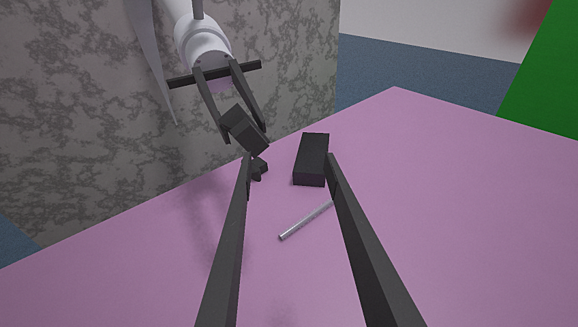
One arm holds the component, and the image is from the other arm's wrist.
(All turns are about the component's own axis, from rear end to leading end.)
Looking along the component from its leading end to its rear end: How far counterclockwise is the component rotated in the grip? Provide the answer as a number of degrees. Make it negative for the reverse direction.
26

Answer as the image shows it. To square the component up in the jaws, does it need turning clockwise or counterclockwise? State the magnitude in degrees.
Clockwise, 26°
